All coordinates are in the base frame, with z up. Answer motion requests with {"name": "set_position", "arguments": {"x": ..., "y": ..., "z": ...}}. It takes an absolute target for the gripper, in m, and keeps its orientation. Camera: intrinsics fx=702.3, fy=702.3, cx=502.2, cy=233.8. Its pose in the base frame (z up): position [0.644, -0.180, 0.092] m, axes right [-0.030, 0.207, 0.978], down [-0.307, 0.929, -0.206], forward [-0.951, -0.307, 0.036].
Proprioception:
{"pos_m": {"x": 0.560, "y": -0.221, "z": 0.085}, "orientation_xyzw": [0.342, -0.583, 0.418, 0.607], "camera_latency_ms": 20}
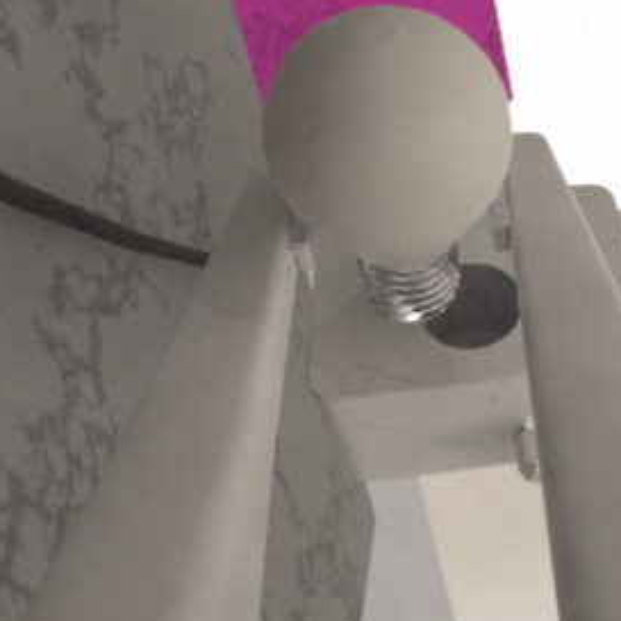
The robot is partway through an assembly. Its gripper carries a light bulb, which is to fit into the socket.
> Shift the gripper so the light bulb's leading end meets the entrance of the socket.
{"name": "set_position", "arguments": {"x": 0.558, "y": -0.217, "z": 0.093}}
